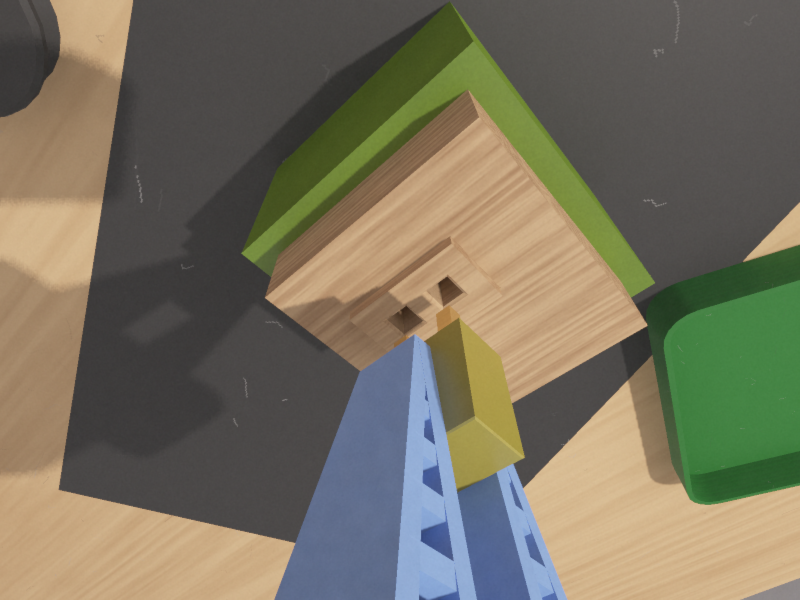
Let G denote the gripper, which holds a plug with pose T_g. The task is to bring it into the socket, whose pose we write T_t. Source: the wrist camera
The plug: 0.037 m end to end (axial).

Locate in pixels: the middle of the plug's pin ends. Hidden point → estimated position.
[426, 329]

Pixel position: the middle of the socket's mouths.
[424, 308]

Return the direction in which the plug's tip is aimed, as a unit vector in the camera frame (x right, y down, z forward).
[-0.01, -0.59, 0.81]

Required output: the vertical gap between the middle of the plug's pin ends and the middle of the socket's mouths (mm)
8 mm

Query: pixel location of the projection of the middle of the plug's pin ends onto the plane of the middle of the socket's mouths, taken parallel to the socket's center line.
[424, 306]

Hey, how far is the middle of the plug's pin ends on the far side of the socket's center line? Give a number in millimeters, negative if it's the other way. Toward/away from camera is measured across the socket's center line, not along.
0

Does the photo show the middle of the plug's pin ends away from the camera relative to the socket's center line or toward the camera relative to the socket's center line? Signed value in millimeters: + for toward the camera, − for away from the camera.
0

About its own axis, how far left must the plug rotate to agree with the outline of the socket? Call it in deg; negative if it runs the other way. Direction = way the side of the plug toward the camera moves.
0

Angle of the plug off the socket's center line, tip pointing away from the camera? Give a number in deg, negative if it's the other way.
0

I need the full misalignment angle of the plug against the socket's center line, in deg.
0°
